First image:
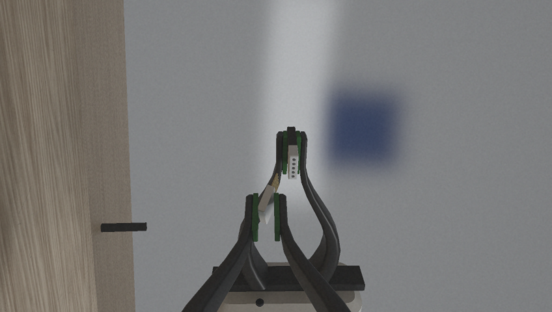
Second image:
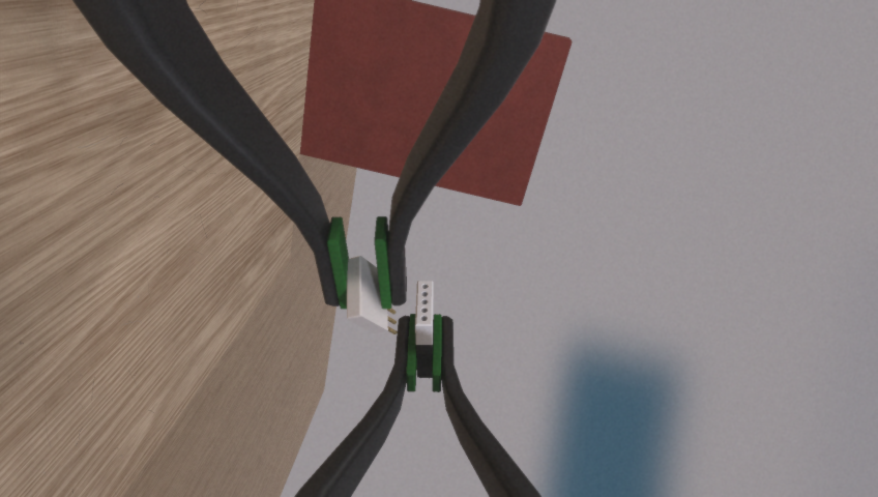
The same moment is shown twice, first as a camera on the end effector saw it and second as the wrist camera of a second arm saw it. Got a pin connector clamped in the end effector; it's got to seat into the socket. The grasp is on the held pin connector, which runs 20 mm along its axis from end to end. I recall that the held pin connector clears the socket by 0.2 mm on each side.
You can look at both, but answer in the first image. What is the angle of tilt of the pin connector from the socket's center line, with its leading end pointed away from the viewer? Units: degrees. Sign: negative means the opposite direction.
-19

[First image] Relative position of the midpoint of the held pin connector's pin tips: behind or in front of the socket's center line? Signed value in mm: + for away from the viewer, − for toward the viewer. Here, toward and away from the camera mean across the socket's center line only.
+4

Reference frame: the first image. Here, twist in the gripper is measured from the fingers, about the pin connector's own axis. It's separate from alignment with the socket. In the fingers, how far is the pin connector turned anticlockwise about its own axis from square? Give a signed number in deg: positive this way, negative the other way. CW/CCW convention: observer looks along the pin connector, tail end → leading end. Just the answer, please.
+4
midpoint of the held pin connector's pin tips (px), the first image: (277, 179)
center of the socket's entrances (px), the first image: (293, 168)
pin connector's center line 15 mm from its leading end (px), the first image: (266, 206)
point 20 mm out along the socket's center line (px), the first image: (296, 198)
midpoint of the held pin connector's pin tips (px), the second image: (394, 312)
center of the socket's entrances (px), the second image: (424, 301)
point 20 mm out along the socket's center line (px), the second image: (423, 246)
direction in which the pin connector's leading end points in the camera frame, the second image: [0.36, 0.37, 0.86]
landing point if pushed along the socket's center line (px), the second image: (394, 317)
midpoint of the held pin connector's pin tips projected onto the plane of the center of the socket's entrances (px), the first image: (277, 176)
